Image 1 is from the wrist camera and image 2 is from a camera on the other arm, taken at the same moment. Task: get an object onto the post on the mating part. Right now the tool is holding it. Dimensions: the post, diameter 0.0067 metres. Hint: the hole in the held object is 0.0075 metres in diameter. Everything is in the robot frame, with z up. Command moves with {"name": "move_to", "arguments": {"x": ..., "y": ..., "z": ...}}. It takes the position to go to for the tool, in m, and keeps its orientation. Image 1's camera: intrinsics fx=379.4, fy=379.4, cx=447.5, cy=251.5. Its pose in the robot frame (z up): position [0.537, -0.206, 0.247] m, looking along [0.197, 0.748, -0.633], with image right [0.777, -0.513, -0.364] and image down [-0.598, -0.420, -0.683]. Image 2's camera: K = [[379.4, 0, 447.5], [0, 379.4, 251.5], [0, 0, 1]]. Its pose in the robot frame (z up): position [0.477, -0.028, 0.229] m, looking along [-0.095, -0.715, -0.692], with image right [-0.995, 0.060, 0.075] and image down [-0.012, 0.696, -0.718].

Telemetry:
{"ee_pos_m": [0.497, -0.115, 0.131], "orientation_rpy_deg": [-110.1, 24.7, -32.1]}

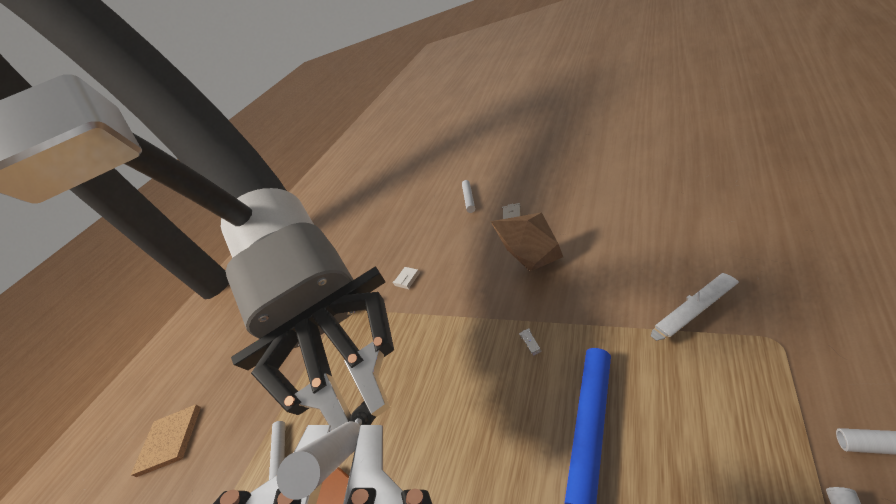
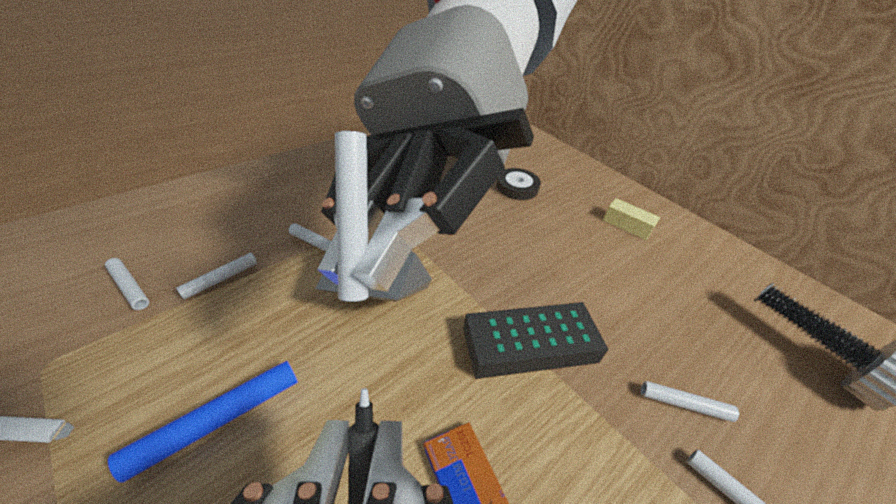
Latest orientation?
[-110.1, 24.7, -32.1]

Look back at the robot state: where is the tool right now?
[0.497, -0.115, 0.131]

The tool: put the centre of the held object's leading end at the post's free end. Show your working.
Now at [0.497, -0.115, 0.131]
Move by [-0.004, 0.021, -0.024]
x: 0.497 - 0.004 = 0.493
y: -0.115 + 0.021 = -0.094
z: 0.131 - 0.024 = 0.107
Answer: {"name": "move_to", "arguments": {"x": 0.493, "y": -0.094, "z": 0.107}}

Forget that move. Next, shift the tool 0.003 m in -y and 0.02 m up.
{"name": "move_to", "arguments": {"x": 0.497, "y": -0.118, "z": 0.151}}
